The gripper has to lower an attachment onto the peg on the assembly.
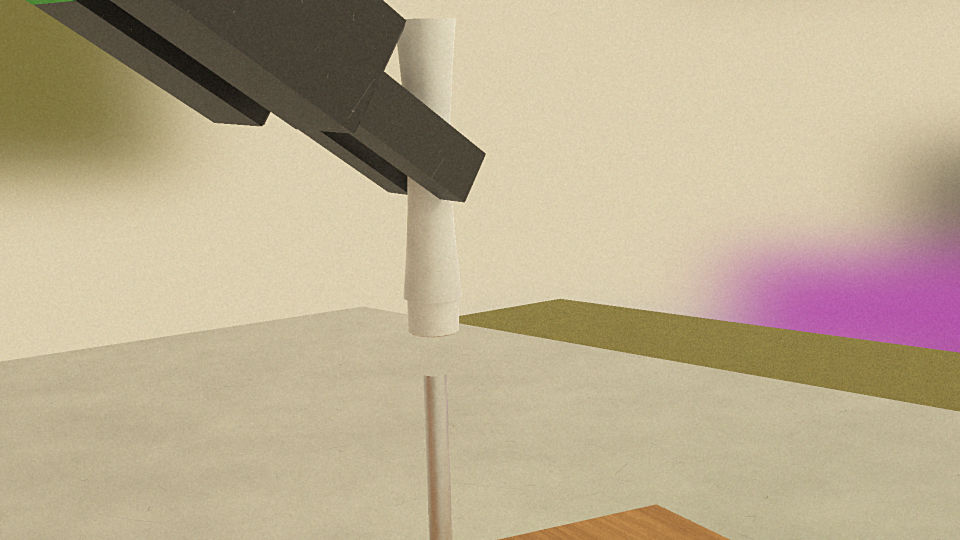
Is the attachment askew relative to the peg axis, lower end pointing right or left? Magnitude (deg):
0°
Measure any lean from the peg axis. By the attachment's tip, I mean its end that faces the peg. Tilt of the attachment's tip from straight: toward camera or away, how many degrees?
Away, 5°
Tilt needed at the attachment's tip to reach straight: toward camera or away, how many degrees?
Toward, 5°
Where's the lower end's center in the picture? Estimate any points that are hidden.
(433,330)
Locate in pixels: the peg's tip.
(435,373)
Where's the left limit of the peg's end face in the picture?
(423,374)
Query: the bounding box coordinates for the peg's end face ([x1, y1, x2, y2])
[423, 371, 446, 376]
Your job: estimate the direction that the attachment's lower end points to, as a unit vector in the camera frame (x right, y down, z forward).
[0.02, 0.98, 0.21]
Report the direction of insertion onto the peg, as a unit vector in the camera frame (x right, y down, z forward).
[0.03, 0.99, 0.12]
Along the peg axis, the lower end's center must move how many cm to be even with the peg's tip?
1.0 cm
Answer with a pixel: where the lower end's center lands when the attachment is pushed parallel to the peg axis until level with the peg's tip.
(435,374)
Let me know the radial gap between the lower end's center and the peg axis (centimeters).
0.1
